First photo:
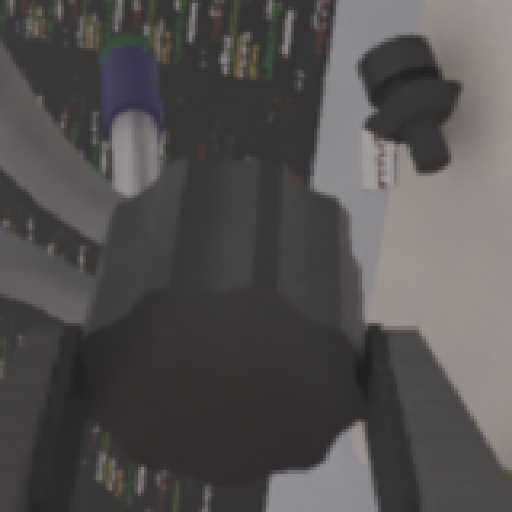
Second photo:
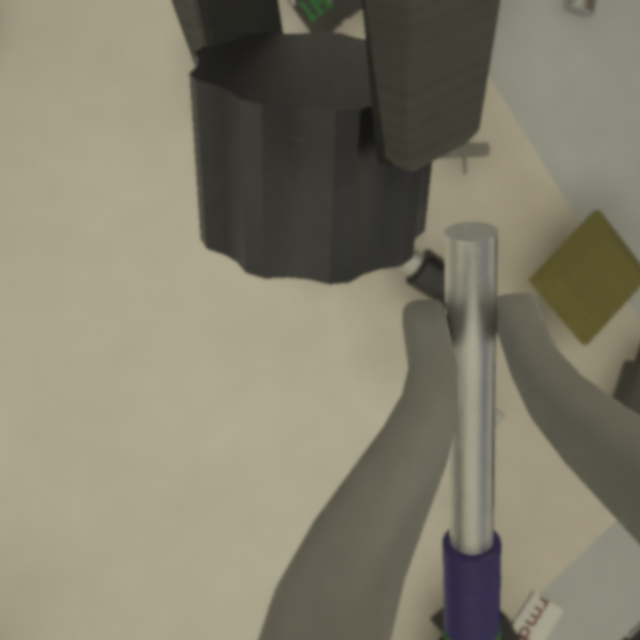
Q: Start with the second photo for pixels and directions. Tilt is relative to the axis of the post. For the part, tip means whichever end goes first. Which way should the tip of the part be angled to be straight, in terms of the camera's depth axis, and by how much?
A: Toward the camera, 7°
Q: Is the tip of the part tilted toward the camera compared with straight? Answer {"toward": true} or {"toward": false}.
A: {"toward": false}
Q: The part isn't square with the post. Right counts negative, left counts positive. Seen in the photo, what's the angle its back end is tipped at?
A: -7°
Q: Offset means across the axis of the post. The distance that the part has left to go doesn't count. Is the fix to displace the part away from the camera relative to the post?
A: Yes
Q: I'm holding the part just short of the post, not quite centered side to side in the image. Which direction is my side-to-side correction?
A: Rightward.
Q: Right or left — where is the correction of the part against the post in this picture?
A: Right
